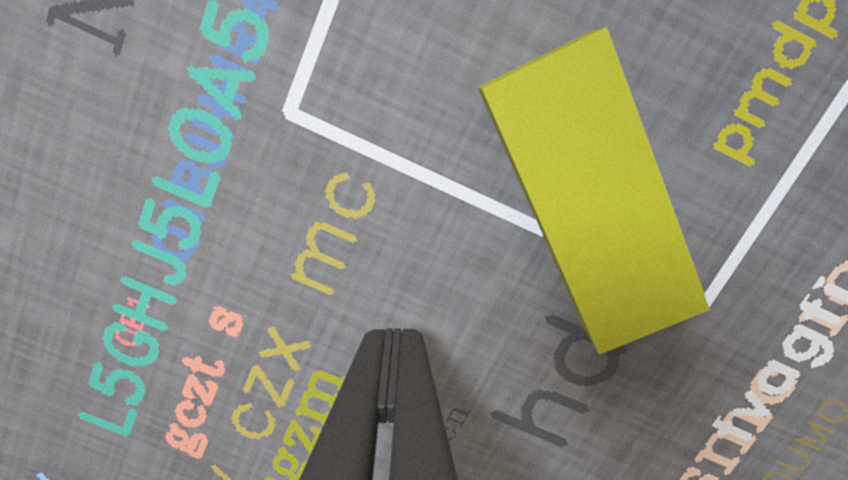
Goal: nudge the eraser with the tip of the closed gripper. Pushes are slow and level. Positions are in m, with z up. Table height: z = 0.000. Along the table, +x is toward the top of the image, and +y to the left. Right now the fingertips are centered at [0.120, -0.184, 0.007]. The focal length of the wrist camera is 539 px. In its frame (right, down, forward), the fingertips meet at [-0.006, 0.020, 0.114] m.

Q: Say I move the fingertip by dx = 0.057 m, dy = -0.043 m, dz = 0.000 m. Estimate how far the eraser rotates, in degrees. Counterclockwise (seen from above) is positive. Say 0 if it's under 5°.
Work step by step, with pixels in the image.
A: The push goes from [394, 335] to [628, 46].
In the image, it goes mostly up.
The center of mass is at [593, 198].
The push's line passes left of the center of mass.
Pushing up, left of the center of mass, turns it clockwise.
Answer: -45

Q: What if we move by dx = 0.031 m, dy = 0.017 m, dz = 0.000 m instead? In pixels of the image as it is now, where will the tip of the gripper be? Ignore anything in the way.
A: [304, 188]
